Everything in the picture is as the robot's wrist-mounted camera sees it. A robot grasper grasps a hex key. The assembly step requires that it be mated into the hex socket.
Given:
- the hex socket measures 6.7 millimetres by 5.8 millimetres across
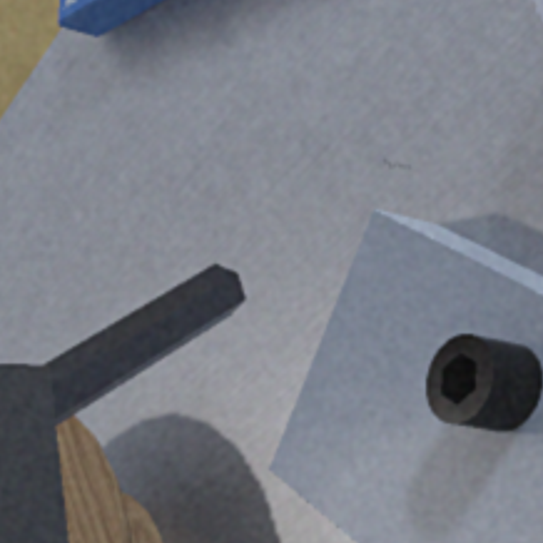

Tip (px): [225, 288]
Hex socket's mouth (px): [458, 378]
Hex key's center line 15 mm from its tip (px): [144, 337]
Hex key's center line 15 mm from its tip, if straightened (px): [111, 264]
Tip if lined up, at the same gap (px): [210, 332]
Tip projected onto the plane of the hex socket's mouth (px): [474, 339]
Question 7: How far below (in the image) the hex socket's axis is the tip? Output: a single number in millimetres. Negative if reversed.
-5.1
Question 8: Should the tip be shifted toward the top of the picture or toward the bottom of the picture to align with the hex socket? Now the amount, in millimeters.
5.1 mm down
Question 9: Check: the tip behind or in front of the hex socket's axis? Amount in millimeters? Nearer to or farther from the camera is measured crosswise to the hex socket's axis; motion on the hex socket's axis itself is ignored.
1.0 mm in front
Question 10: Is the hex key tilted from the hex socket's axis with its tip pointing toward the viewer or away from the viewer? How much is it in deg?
23° away
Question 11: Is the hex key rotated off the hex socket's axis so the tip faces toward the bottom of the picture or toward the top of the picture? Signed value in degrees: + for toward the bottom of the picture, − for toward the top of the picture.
-27
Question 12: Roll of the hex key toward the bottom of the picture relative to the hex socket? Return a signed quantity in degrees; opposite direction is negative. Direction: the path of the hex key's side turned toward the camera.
3
